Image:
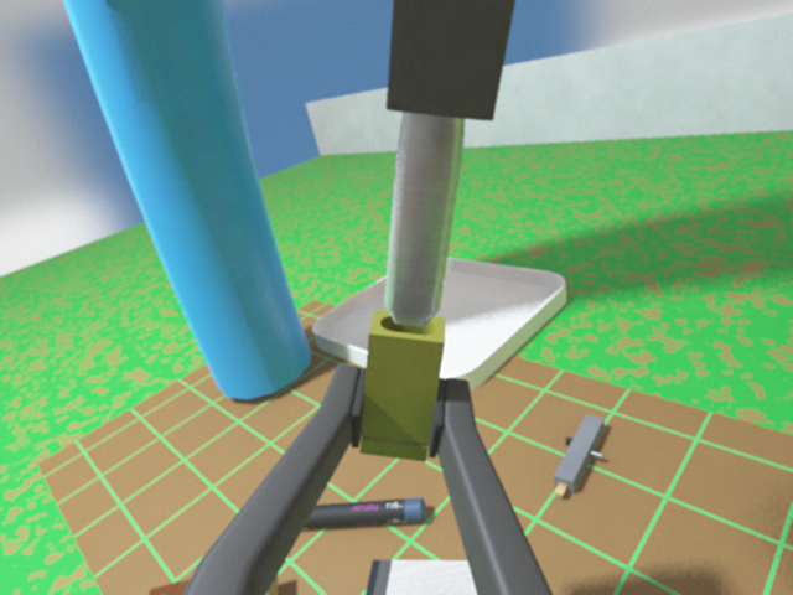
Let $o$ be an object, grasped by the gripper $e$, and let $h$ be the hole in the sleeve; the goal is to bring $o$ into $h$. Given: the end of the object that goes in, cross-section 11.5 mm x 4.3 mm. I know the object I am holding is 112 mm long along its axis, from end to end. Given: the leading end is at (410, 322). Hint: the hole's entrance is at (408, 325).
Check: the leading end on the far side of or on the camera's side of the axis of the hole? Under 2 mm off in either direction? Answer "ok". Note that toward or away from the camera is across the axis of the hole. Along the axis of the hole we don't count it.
camera's side
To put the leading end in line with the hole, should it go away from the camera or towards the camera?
away
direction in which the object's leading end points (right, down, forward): [-0.08, 0.88, 0.48]
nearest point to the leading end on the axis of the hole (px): (415, 268)
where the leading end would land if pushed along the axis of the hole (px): (402, 387)
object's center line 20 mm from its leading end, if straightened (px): (421, 233)
